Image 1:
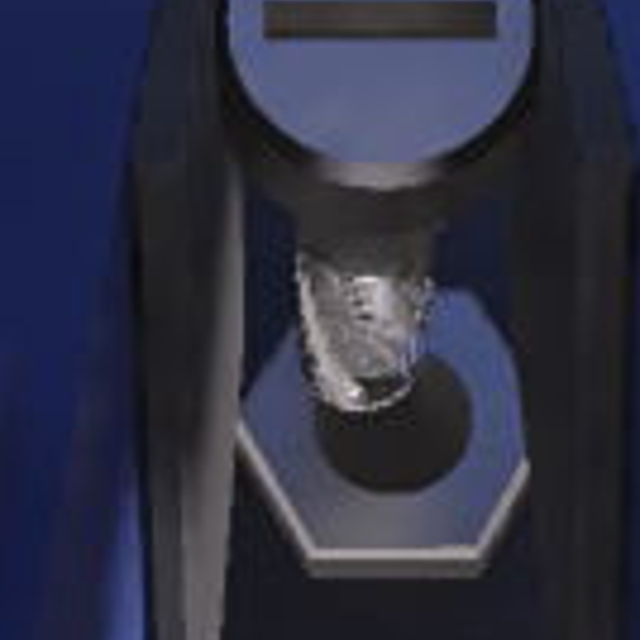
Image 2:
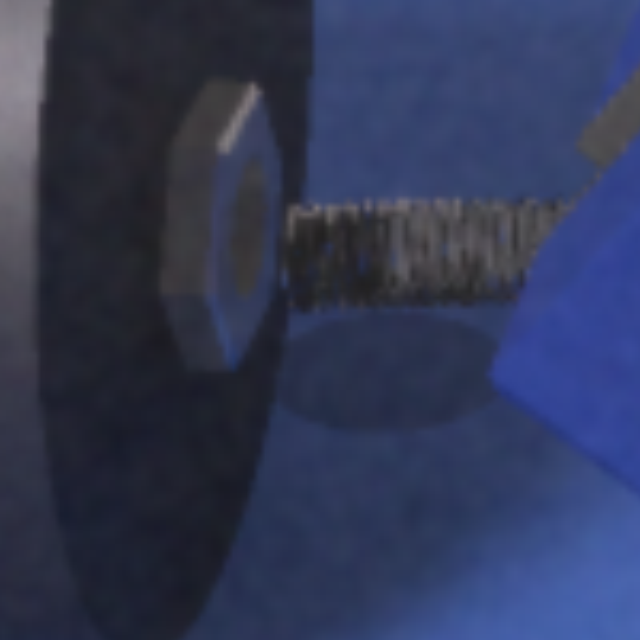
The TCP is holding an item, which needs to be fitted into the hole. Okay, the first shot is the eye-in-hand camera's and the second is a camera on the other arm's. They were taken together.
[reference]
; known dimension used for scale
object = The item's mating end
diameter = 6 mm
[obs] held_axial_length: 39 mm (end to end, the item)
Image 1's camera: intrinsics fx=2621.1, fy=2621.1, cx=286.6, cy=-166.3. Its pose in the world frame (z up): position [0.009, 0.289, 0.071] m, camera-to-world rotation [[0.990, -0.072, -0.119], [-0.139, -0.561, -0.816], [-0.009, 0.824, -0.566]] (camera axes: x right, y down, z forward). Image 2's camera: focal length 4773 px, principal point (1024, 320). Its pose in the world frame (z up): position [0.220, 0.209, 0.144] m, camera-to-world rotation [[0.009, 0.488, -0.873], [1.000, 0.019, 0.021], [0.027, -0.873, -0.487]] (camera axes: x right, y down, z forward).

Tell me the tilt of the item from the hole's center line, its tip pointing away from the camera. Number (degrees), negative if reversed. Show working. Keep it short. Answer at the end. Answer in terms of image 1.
Tip at (360, 350)
30 mm back along its center line: (374, 116)
If it were straight, that would be at (356, 24)
The difference has a component of 89.2 px toward the camera
At about 23.83 px/mm, that's 89.2 / 23.83 = 3.7 mm
Its tail end leans asin(3.7 / 30) = 7° that way, so its tip points away from the camera
Answer: 7

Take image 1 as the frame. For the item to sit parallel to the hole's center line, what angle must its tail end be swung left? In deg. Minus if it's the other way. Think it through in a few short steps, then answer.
Tip at (360, 350)
30 mm back along its center line: (374, 116)
If it were straight, that would be at (356, 24)
The difference has a component of 18.6 px right
At about 27.24 px/mm, that's 18.6 / 27.24 = 0.7 mm
Its tail end leans asin(0.7 / 30) = 1° that way, so its tip points left
Answer: 1

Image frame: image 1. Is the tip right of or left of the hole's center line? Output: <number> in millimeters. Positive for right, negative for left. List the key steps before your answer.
Tip at (360, 350), hole at (393, 417)
Gap along the axis ≈ 2.0 mm
Pushed straight in, it lands at (360, 367)
Its miss has a component of 32.8 px left
Scale that way ≈ 21.34 px/mm
Offset = 32.8 / 21.34 = 1.5 mm
Answer: -1.5

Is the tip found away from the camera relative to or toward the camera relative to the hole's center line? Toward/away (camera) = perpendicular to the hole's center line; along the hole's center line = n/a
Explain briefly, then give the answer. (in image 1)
Image 1: tip at (360, 350), hole at (393, 417)
Image 2: tip at (296, 258), hole at (249, 227)
Let g be the gap along the axis, d the offset away from image 1's camera, and s the offset to the right in image 1
s ≈ -1.5 mm
In image 1 it looks 3.0 mm out along the axis: 0.37 g + 0.93 d + 0.02 s = 3.0
In image 2 it looks 2.5 mm out along the axis: 0.97 g + 0.11 d - 0.21 s = 2.5
Solving: g = 2.0 mm, d = 2.5 mm
Answer: away
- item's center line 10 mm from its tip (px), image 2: (478, 252)
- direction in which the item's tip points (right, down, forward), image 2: [-0.99, 0.03, 0.16]
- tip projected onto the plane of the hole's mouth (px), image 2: (259, 255)

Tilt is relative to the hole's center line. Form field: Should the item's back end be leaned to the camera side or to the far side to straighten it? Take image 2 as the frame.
The back end should be leaned 5° to the far side.

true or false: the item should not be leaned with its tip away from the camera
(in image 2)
true

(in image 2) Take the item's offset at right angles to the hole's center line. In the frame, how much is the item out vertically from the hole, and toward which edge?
1.4 mm, toward the bottom edge

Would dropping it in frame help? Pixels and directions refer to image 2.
No

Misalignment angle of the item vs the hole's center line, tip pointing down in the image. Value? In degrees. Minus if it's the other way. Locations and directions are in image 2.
6

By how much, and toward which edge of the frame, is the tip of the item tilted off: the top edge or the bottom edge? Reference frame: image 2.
6° toward the bottom edge
